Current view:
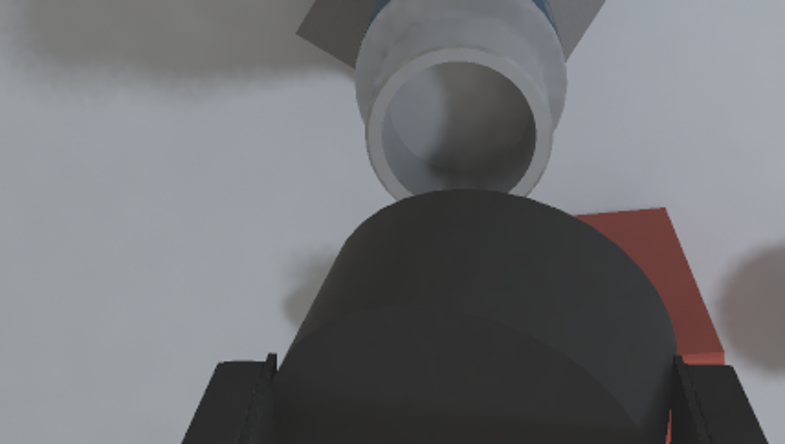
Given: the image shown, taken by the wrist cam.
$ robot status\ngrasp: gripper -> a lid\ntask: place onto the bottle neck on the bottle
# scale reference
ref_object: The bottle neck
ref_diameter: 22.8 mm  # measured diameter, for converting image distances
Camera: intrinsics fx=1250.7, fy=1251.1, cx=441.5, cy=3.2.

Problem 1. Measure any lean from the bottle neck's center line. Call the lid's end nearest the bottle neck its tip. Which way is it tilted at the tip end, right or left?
right
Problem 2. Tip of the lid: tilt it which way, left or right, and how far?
14.0° to the left
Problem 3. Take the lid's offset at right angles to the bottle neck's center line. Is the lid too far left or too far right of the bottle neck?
right
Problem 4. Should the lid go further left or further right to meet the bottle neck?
left
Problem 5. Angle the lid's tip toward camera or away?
away
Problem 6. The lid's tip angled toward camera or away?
toward
